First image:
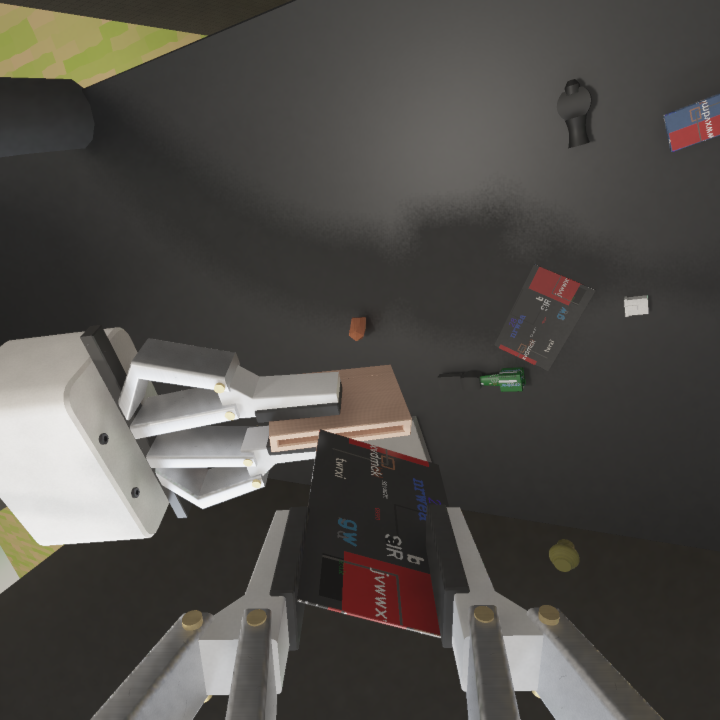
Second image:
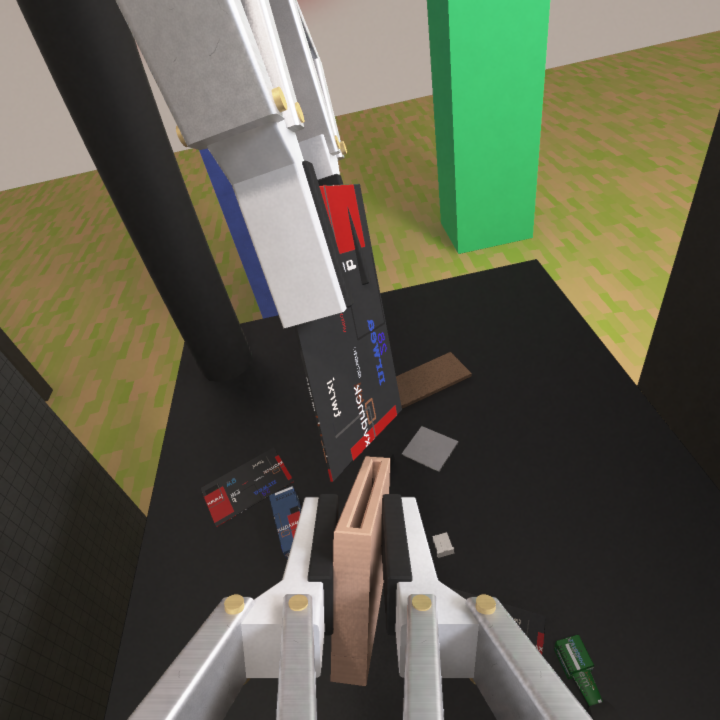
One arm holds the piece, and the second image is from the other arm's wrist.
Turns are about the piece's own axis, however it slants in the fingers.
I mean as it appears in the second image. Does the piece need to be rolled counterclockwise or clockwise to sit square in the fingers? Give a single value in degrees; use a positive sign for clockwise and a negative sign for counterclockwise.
-21

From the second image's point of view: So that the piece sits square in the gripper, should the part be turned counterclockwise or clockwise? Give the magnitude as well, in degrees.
counterclockwise, 21°

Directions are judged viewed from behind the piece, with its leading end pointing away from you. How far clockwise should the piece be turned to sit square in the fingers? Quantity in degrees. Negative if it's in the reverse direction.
-21
